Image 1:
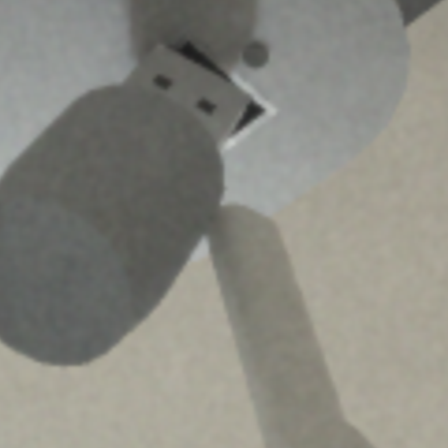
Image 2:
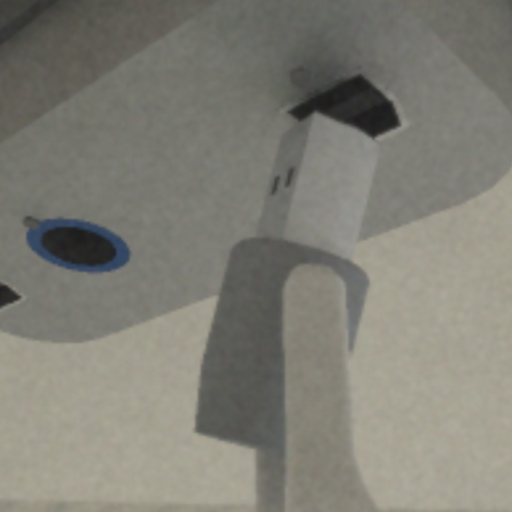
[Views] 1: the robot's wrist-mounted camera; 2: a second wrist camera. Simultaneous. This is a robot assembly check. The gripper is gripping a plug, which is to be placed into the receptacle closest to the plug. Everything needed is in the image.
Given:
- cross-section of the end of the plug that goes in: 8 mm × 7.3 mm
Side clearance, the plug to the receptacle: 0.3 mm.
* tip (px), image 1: (186, 105)
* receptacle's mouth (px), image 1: (190, 105)
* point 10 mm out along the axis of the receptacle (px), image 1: (190, 177)
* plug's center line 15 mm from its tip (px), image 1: (122, 184)
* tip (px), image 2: (333, 135)
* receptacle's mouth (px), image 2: (349, 115)
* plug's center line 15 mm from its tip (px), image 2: (293, 292)
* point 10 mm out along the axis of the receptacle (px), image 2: (342, 208)
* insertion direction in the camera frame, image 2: [0.10, -0.93, 0.36]
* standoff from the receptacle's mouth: 2.2 mm
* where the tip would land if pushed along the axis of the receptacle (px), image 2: (335, 116)
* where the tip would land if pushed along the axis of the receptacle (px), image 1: (186, 90)

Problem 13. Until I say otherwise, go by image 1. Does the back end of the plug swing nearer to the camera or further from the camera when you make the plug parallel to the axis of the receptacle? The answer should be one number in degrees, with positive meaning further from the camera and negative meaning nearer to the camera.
9

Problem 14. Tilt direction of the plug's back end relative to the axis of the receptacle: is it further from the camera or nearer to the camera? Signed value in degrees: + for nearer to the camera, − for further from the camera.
9

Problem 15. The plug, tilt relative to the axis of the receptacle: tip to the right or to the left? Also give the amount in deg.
16° right

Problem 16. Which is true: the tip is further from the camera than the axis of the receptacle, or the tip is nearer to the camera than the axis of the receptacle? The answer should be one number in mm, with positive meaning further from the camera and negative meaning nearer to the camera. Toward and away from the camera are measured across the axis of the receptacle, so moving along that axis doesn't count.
-1.3

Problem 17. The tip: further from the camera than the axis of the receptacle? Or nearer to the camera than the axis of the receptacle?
nearer

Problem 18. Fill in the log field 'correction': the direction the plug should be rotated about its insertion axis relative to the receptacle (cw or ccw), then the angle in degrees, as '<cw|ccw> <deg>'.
cw 23

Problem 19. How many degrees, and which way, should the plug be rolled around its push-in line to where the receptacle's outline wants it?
23° clockwise.

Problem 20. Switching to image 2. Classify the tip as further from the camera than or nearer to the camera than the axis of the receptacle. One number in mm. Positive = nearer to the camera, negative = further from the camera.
-0.2

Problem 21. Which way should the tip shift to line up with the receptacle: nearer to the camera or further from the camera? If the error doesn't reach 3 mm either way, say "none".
none

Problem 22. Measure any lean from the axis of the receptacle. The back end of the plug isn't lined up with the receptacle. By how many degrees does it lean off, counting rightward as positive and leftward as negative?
-9°
